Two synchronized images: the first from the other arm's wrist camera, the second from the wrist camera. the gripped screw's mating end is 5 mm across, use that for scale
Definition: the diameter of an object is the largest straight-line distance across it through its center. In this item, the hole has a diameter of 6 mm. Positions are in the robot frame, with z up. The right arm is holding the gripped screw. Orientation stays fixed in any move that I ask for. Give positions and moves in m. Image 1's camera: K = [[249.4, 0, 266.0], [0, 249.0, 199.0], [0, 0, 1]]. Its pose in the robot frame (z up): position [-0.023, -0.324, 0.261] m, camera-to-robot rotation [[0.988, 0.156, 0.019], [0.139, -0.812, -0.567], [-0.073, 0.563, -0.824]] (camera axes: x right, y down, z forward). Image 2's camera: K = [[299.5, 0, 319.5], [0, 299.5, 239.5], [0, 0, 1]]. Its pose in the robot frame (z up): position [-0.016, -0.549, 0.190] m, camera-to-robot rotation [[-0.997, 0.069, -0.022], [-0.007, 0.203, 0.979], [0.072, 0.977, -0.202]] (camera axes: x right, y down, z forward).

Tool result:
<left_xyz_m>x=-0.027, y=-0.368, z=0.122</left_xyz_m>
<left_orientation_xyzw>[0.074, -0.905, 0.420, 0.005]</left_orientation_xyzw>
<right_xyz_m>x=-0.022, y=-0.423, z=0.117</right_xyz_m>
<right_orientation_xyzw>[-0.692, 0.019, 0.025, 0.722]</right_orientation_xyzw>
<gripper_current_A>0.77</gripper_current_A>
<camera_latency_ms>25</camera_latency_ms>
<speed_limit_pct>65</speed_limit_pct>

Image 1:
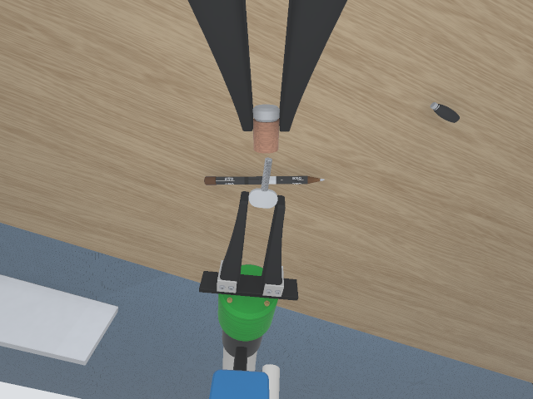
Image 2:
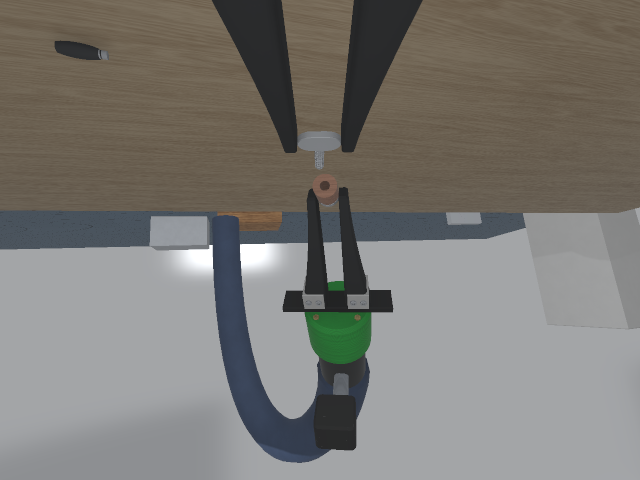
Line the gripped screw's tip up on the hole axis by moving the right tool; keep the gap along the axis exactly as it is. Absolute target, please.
x=-0.023, y=-0.423, z=0.126
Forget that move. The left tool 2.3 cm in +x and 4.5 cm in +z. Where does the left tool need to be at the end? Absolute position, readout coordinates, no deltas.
x=-0.004, y=-0.368, z=0.167
